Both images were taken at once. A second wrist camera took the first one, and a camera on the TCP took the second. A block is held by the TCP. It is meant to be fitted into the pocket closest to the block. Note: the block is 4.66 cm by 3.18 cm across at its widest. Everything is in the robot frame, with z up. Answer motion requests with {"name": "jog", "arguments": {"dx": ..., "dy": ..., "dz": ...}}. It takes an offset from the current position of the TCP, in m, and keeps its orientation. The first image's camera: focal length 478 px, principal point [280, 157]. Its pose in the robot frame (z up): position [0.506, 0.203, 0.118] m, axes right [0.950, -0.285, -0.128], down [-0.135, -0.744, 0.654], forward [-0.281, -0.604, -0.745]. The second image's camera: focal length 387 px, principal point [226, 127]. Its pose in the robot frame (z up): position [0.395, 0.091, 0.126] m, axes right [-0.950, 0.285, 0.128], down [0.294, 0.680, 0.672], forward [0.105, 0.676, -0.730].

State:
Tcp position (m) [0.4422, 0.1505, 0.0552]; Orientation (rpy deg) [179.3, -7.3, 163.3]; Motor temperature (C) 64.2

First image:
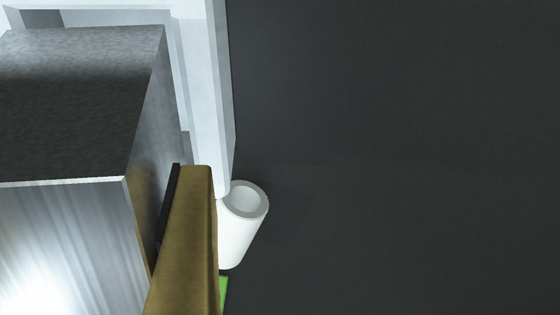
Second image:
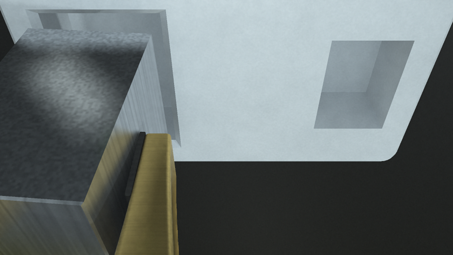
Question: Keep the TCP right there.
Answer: {"name": "jog", "arguments": {"dx": 0.0000, "dy": 0.0000, "dz": 0.0000}}

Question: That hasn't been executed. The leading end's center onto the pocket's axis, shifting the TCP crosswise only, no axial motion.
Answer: {"name": "jog", "arguments": {"dx": -0.0001, "dy": 0.0004, "dz": 0.0000}}
